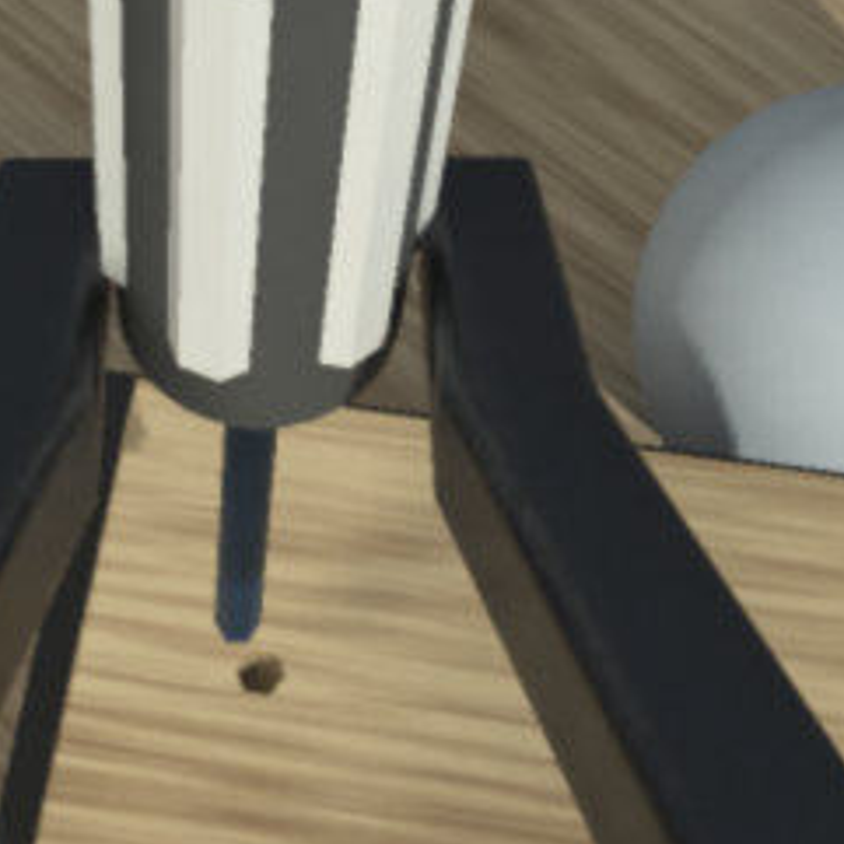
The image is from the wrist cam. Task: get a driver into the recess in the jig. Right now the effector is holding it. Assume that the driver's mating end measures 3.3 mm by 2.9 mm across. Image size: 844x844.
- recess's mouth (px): (260, 671)
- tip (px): (237, 623)
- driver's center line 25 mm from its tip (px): (247, 480)
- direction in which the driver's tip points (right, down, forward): [-0.03, 0.56, 0.83]
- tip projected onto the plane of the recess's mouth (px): (245, 697)
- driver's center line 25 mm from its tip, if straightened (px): (220, 474)

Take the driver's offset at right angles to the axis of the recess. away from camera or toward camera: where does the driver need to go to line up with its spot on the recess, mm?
away from camera, 1.9 mm

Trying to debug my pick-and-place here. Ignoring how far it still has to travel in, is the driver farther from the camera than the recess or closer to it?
Closer

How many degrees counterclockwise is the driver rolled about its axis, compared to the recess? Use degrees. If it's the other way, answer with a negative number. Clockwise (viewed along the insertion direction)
9.8

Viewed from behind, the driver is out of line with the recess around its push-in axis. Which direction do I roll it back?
Clockwise

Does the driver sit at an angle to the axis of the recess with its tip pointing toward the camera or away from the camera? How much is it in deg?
1.2° away

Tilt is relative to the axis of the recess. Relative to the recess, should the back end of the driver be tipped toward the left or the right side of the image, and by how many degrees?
Toward the left side, 3.9 degrees

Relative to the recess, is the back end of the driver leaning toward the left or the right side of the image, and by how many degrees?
Toward the right side, 3.9 degrees
